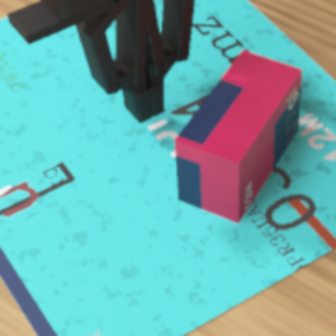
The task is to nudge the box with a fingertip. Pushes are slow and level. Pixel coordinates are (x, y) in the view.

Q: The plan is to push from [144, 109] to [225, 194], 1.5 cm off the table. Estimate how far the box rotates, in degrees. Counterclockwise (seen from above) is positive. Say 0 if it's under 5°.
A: 38
